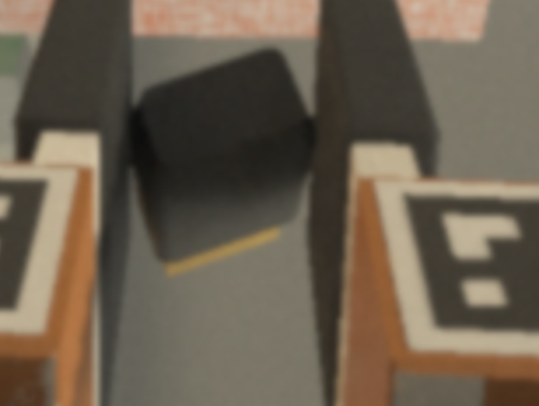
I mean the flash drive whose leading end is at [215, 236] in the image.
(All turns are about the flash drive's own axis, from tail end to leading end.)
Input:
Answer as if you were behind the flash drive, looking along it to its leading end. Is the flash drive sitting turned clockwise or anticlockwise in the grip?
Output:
anticlockwise
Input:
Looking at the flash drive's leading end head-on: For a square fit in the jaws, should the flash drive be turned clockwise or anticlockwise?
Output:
anticlockwise
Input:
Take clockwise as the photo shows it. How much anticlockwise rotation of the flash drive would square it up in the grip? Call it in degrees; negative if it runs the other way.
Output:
-21.3
